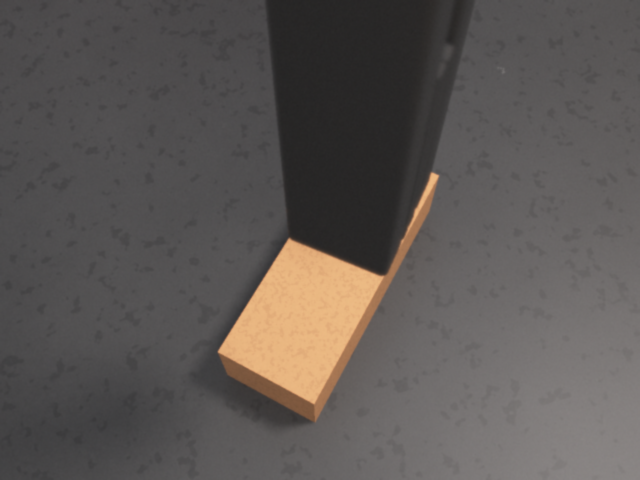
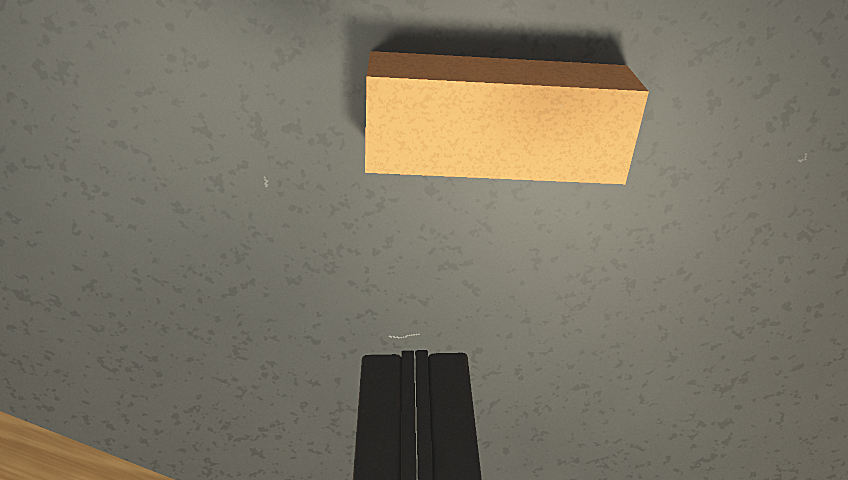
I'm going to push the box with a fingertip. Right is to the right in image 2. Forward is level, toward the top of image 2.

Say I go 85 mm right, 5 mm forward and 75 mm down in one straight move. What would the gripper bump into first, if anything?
Nothing
